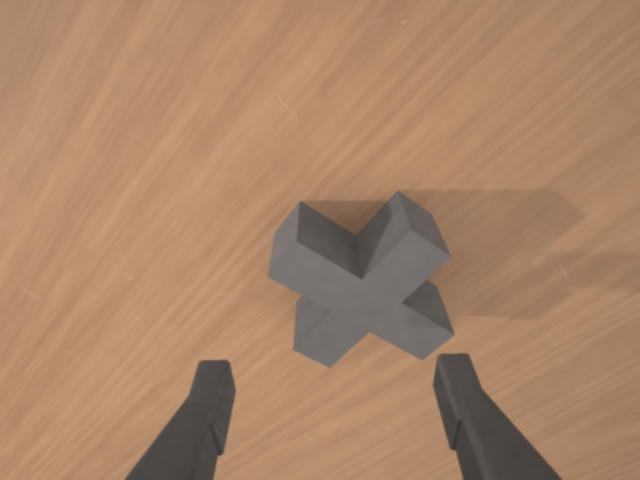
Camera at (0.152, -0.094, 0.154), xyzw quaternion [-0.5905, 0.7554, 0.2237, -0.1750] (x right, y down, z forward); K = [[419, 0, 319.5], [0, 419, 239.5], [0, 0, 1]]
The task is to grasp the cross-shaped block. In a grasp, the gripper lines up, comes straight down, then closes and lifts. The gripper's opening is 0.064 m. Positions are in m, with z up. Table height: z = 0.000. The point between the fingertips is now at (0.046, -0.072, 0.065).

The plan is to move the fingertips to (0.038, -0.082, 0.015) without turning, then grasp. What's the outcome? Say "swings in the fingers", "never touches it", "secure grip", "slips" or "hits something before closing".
secure grip

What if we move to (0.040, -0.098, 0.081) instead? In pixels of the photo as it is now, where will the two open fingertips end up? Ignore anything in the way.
(318, 419) and (542, 413)

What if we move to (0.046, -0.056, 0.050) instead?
(198, 346) and (378, 341)

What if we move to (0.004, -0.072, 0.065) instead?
(272, 448) and (445, 444)

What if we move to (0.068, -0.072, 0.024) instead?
(232, 249) and (403, 244)

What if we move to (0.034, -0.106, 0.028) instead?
(340, 305) and (502, 300)

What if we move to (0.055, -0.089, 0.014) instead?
(287, 251) and (445, 246)
